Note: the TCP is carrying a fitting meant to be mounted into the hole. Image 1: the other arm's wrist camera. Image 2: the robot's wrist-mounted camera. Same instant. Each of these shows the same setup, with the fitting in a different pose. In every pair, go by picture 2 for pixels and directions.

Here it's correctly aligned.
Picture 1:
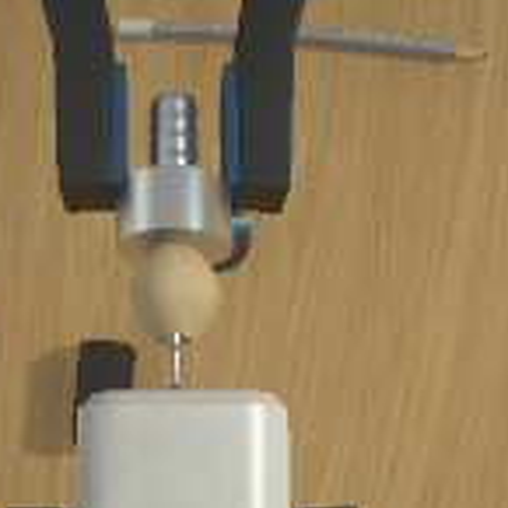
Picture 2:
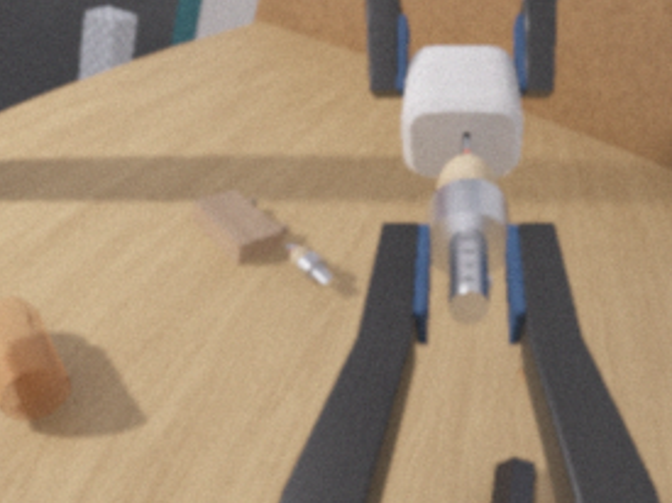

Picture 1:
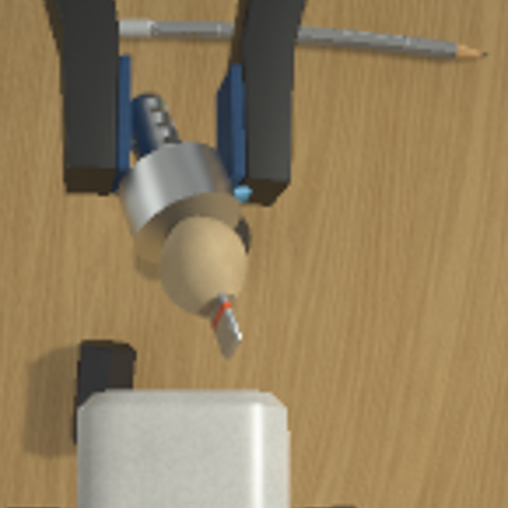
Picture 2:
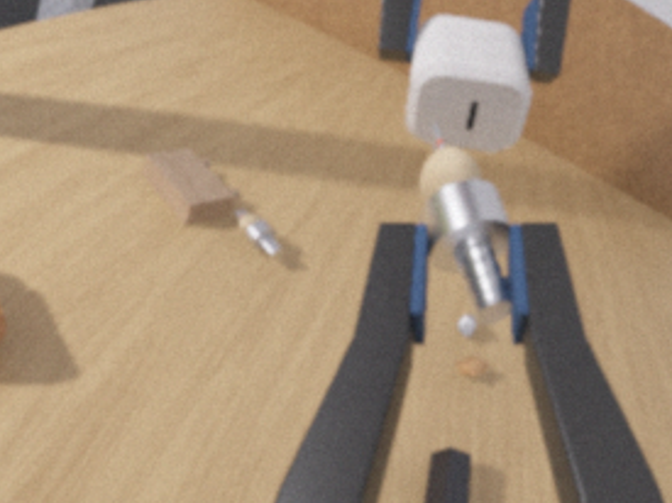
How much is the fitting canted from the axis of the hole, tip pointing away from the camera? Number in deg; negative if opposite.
-12
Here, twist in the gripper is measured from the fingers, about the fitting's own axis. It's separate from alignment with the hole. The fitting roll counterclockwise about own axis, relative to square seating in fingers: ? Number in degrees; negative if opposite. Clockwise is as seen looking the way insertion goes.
-2
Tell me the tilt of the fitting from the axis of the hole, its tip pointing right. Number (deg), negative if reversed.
-16
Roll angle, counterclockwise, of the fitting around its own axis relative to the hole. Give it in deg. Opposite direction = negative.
10
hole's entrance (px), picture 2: [472, 116]
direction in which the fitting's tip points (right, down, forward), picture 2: [-0.26, -0.79, 0.56]

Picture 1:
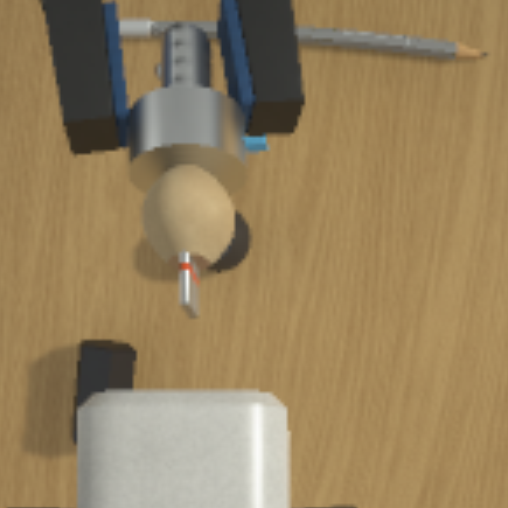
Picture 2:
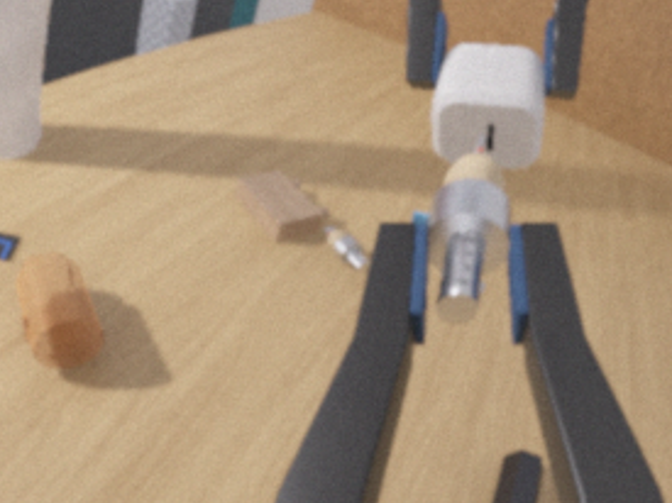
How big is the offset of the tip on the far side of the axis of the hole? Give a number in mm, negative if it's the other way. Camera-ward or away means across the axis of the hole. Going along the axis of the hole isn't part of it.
-5.7
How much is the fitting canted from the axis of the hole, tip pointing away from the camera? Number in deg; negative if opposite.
-2
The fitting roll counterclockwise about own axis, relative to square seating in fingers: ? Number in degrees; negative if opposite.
-11
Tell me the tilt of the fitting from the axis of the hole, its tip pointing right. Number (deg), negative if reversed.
0
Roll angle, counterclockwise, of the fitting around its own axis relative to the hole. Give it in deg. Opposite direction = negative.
-11
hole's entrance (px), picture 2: [490, 137]
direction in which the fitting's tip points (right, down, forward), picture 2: [0.13, -0.70, 0.70]

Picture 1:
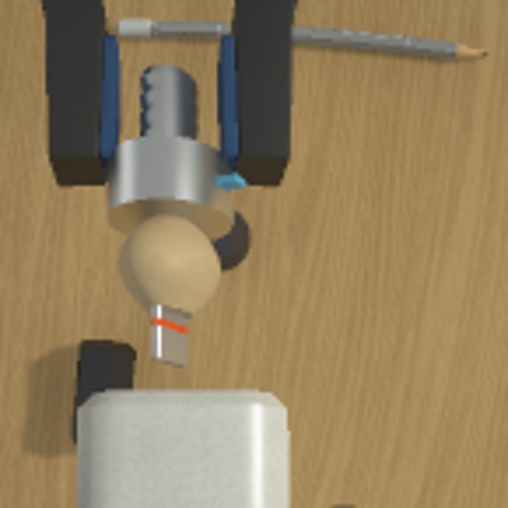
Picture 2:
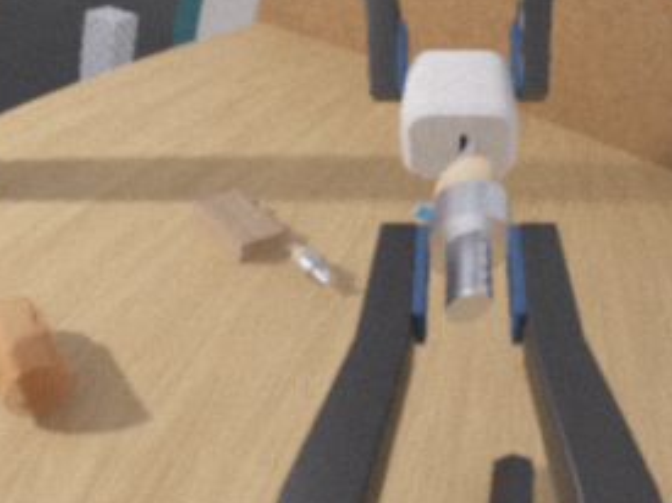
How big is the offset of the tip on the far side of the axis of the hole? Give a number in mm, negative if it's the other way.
-3.3
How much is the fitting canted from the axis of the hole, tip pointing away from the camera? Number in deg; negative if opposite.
0
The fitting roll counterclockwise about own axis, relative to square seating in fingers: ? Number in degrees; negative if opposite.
-31
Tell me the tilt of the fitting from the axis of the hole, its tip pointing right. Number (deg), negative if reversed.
0
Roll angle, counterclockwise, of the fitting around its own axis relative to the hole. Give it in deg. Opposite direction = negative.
-31
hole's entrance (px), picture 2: [463, 148]
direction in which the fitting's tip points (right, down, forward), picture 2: [0.02, -0.68, 0.73]

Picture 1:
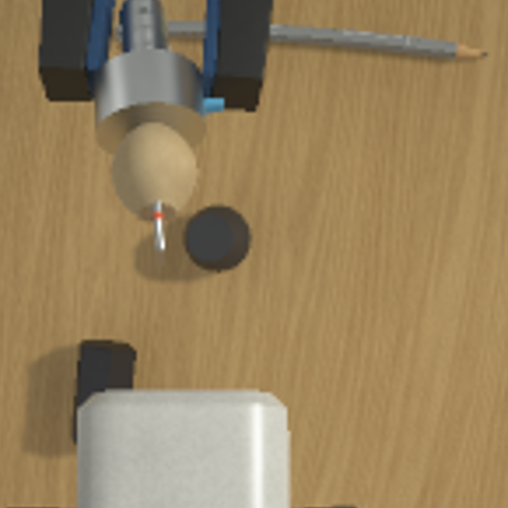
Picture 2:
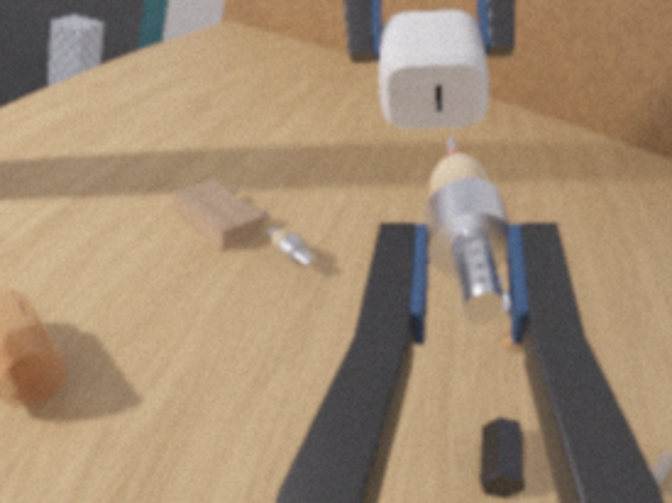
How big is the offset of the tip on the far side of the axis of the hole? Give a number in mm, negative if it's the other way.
0.4
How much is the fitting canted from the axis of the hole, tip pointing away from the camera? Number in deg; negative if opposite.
-1
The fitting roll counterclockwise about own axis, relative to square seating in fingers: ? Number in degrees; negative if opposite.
0
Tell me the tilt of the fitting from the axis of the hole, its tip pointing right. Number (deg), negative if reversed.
-4
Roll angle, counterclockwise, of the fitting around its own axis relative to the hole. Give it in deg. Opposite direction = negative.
0
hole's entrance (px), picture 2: [438, 98]
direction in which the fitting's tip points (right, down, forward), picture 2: [-0.12, -0.69, 0.72]

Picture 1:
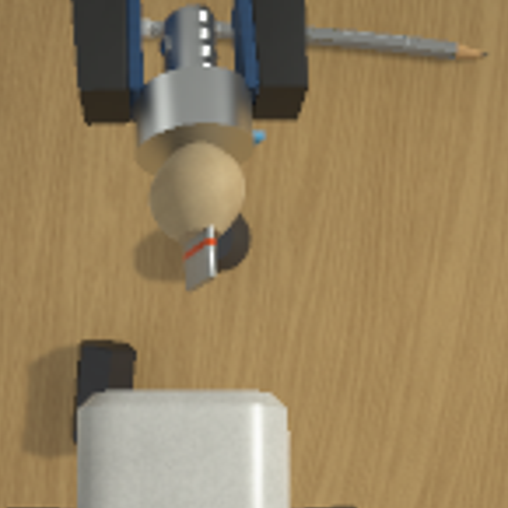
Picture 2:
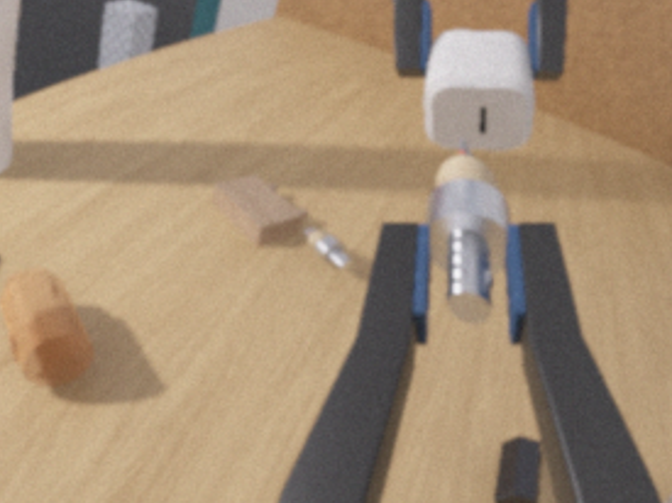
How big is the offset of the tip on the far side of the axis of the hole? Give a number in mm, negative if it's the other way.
-3.0
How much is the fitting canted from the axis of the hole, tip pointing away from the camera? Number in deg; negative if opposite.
0
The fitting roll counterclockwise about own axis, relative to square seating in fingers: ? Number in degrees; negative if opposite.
23
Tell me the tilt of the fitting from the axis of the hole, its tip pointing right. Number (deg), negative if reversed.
-2
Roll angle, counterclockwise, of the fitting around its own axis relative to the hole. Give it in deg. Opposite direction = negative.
23
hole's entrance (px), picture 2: [483, 120]
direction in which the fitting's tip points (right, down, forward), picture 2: [0.02, -0.68, 0.73]
